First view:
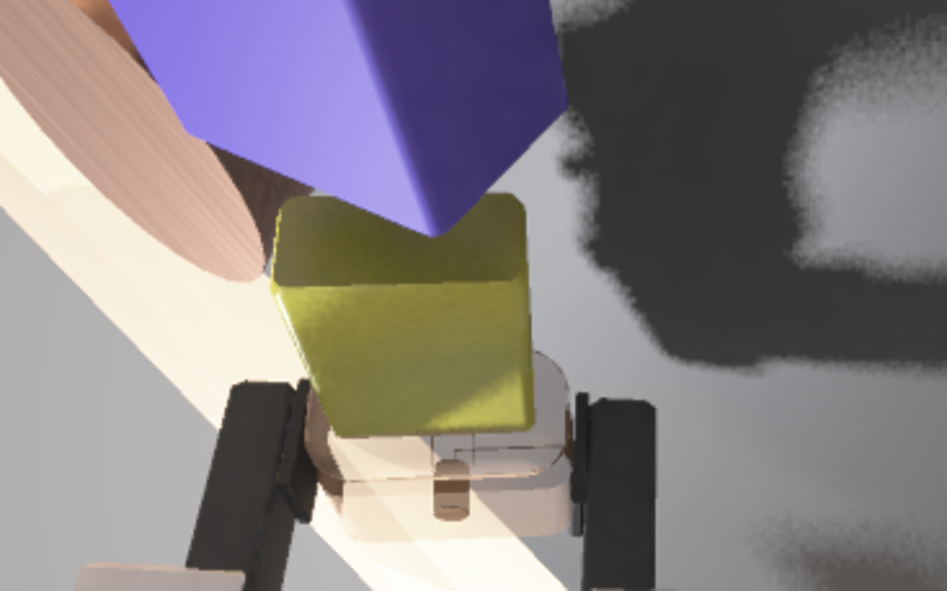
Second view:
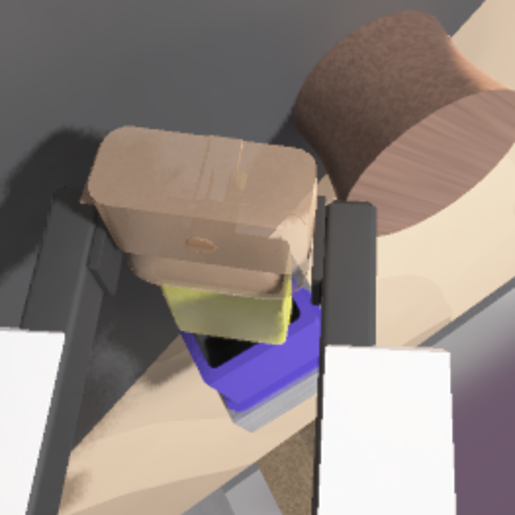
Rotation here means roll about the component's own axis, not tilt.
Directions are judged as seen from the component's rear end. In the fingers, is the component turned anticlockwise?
No

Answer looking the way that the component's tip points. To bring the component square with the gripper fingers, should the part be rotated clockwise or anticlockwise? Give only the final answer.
Anticlockwise

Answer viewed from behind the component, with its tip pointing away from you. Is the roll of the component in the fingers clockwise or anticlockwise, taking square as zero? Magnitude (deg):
Clockwise, 6 degrees
